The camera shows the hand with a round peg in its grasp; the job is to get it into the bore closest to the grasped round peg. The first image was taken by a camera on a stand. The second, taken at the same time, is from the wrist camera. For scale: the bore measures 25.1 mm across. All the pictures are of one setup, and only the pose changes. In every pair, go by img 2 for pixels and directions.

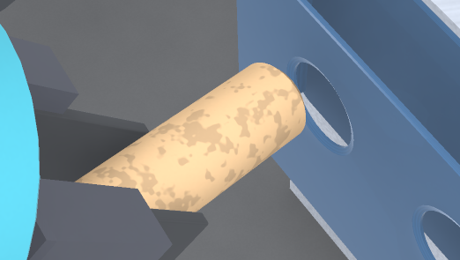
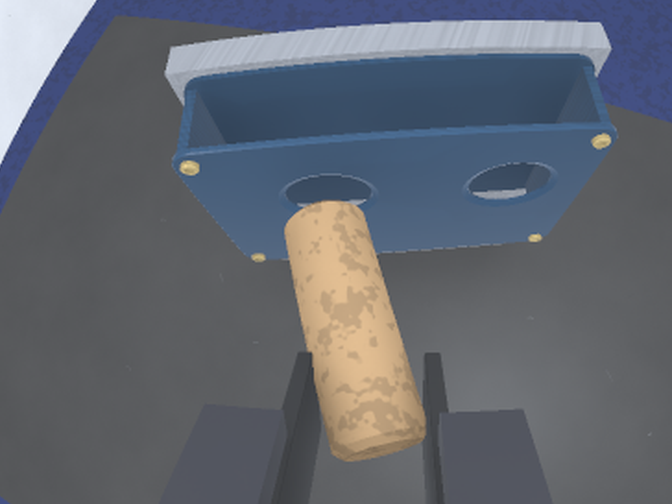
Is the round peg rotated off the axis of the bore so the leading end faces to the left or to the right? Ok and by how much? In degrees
10° left
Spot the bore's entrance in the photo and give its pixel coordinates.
[328, 198]
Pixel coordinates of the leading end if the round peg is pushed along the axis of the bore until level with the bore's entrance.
[322, 172]

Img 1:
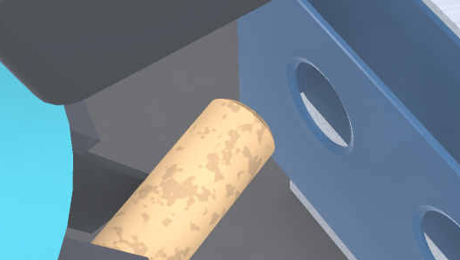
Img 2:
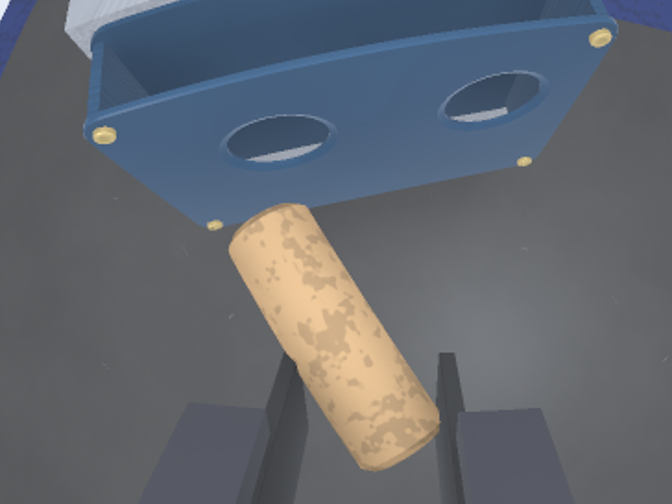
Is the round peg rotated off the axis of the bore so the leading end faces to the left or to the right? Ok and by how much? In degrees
21° left
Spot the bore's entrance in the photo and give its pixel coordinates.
[279, 145]
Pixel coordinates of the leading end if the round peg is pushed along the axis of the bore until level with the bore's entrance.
[254, 146]

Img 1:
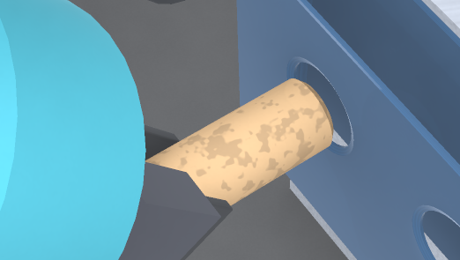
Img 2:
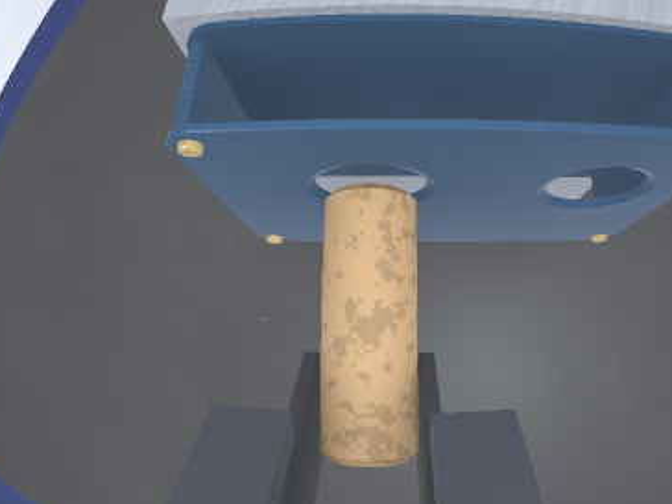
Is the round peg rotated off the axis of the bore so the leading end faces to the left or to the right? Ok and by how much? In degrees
0°
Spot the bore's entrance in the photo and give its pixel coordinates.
[370, 188]
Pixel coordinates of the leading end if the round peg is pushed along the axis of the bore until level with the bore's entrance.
[370, 188]

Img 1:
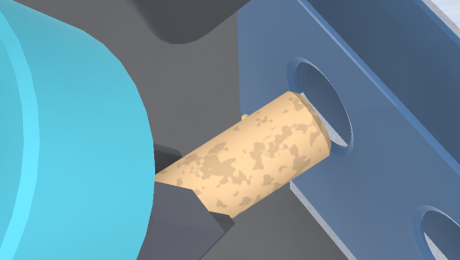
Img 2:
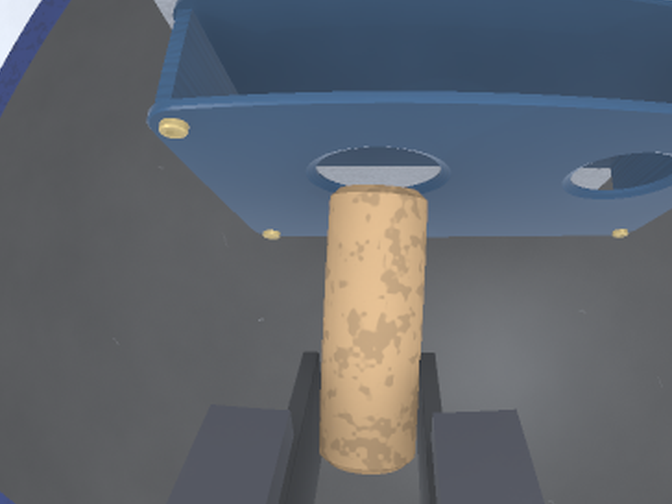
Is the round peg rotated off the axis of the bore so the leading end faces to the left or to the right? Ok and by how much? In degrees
2° right
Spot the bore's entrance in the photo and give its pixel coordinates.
[378, 176]
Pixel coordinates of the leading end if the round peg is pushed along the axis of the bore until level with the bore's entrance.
[379, 184]
